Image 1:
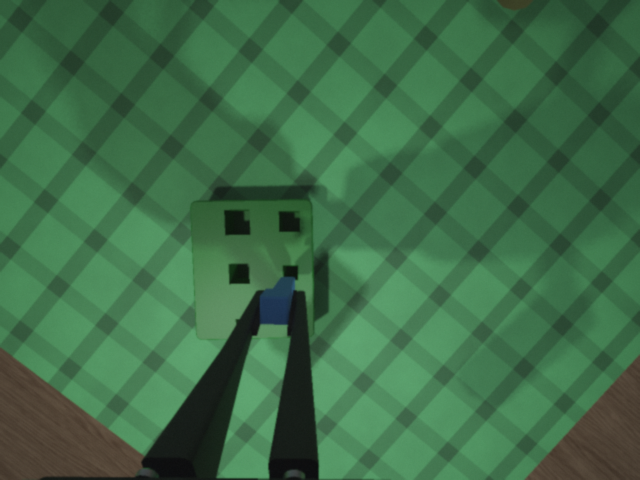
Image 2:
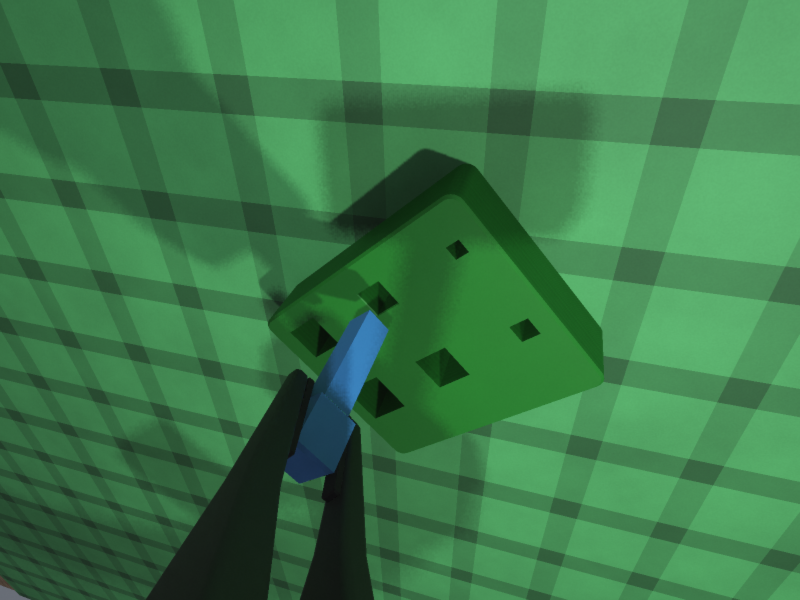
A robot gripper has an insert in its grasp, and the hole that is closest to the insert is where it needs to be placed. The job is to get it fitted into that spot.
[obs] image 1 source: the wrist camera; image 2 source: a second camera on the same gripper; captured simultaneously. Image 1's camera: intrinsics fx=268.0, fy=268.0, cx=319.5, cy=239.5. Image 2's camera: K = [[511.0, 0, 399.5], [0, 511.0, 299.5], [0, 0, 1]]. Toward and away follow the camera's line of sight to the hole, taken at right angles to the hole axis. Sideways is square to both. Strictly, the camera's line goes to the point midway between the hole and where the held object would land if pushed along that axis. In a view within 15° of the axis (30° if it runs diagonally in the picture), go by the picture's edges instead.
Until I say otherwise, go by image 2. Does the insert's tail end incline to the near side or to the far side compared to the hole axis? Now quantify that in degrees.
1 degree to the far side
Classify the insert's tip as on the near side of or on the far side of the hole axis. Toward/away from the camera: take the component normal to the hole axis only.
near side
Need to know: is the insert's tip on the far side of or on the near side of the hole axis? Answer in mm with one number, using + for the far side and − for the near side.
-4.2
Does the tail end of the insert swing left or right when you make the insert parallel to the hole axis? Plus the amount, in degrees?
1 degree left
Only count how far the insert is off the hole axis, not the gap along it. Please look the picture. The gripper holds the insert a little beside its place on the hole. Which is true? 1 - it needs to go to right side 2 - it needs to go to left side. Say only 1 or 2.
2
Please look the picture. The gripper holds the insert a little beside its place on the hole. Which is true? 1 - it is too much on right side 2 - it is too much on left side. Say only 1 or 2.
1
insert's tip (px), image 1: (288, 284)
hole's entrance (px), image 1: (290, 272)
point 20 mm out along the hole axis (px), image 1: (288, 277)
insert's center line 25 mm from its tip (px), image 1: (283, 293)
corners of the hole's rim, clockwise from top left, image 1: (283, 265), (297, 265), (298, 279), (283, 280)
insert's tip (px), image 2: (369, 325)
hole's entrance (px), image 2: (377, 299)
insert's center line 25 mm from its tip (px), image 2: (344, 373)
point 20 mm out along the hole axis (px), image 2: (360, 330)
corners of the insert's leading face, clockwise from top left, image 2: (350, 320), (369, 309), (388, 330), (368, 340)
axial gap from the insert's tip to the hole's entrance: 20.0 mm
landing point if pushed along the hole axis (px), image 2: (386, 294)
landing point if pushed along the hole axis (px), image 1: (290, 278)
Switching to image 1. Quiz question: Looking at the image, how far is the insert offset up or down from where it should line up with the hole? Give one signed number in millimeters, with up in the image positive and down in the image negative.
-4.7 mm
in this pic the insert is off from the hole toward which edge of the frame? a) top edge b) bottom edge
b
